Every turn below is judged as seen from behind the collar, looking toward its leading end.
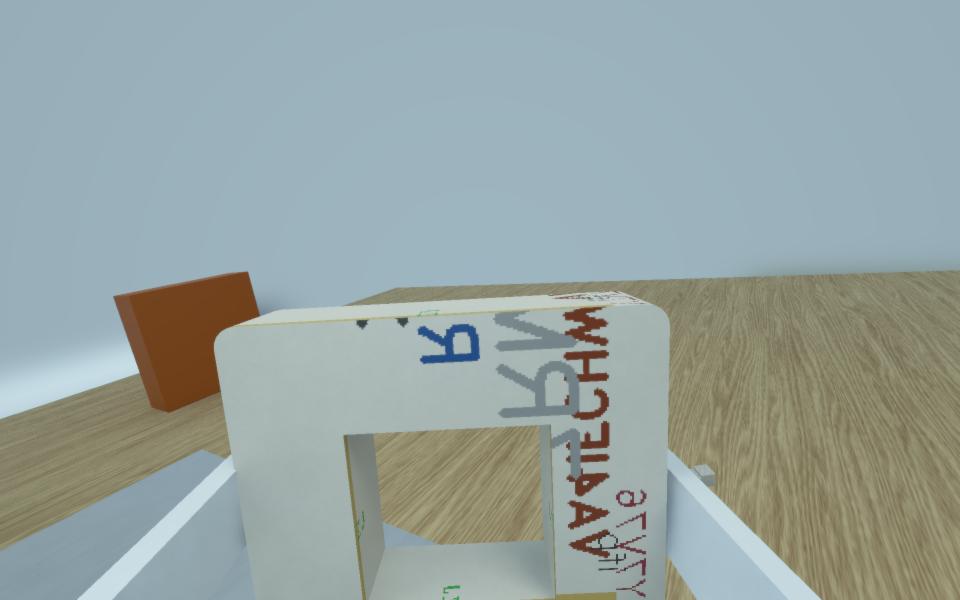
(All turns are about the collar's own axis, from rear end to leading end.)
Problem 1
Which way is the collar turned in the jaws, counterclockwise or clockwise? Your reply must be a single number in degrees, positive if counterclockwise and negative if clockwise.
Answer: 4
